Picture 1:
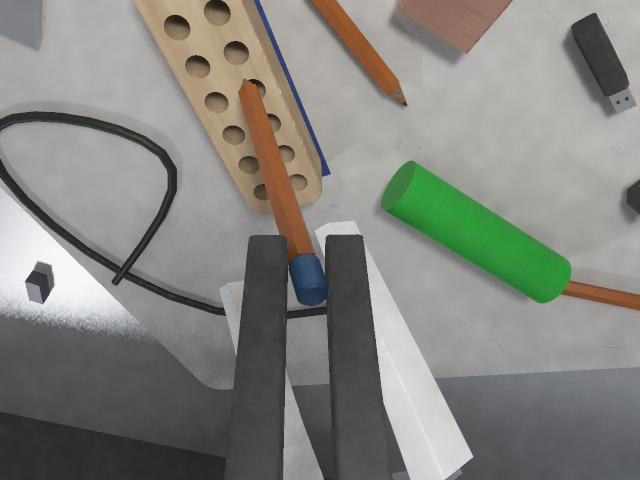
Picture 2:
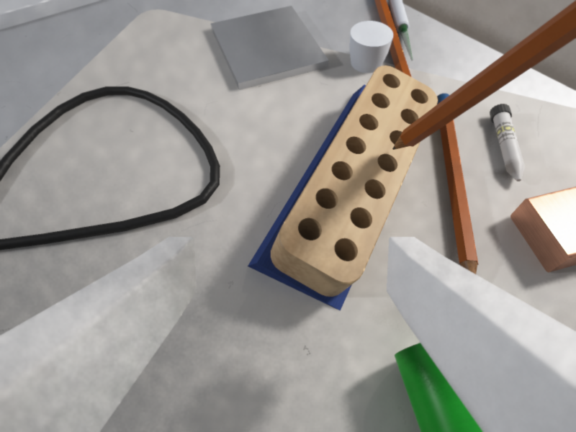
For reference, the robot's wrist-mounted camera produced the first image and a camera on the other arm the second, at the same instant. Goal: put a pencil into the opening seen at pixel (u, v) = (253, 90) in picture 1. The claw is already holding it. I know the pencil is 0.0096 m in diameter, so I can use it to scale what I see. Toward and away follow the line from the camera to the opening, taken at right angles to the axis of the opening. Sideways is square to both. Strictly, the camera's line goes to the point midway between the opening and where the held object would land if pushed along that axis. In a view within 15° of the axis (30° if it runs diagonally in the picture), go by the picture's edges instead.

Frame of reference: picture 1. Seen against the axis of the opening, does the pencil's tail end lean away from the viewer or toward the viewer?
Toward
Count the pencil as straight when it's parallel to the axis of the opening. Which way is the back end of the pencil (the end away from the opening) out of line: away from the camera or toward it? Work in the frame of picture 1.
Toward it
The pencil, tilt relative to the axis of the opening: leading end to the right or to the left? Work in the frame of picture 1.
Left
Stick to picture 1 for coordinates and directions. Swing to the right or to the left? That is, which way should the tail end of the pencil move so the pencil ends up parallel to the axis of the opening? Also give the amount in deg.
Left, 12.1°
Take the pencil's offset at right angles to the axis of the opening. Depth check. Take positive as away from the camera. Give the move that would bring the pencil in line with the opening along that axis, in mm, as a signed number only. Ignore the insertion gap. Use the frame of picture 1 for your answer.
+6
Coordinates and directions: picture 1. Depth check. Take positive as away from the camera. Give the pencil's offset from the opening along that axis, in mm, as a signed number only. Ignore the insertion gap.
-6
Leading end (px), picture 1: (244,79)
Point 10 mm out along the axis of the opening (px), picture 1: (252,101)
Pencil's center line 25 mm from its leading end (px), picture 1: (253,106)
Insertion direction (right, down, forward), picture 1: [-0.02, -0.68, 0.73]
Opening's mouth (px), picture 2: (387,162)
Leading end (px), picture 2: (393,148)
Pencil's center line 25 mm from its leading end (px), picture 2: (424,126)
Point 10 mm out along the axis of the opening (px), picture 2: (396,151)
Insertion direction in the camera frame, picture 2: [-0.20, 0.43, 0.88]
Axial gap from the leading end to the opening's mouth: 3 mm
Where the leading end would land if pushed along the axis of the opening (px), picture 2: (390,152)
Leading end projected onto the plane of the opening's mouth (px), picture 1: (245,76)
